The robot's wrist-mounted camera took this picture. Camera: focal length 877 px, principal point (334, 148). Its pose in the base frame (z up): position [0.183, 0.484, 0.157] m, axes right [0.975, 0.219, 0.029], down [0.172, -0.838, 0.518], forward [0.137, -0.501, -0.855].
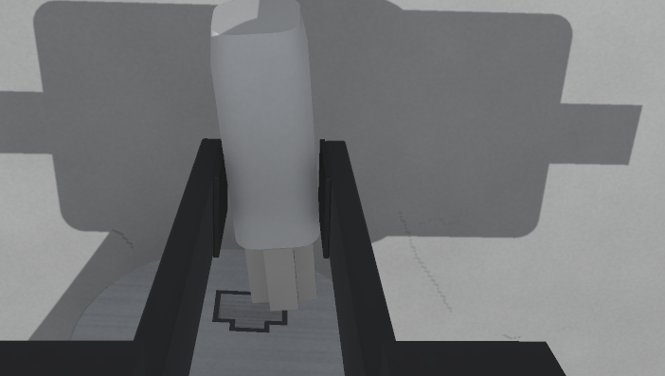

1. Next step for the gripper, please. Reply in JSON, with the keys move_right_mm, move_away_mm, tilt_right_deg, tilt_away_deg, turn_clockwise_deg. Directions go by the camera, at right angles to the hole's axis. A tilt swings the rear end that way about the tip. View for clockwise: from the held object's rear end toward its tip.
{"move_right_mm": -6.0, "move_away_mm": 4.9, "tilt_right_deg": 8, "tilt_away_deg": 4, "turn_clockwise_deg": 1}

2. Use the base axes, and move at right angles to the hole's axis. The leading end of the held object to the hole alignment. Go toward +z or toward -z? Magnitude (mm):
5.0 mm -z

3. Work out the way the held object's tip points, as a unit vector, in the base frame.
[0.26, -0.96, -0.07]

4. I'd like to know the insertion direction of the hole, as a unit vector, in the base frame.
[0.13, -0.99, 0.00]

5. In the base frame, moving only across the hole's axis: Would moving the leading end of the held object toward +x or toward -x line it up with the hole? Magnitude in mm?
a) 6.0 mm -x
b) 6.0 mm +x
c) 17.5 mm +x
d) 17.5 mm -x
a

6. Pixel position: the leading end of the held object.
(284, 289)

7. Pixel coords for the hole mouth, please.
(251, 307)

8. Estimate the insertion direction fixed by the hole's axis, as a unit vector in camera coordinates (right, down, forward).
[-0.09, 0.85, 0.51]

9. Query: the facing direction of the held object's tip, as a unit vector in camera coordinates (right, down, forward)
[0.04, 0.82, 0.58]

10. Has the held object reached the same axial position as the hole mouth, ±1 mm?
No

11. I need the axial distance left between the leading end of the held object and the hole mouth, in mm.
9.2

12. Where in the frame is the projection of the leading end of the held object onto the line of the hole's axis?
(253, 270)

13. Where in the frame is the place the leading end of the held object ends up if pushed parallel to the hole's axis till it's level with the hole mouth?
(281, 326)
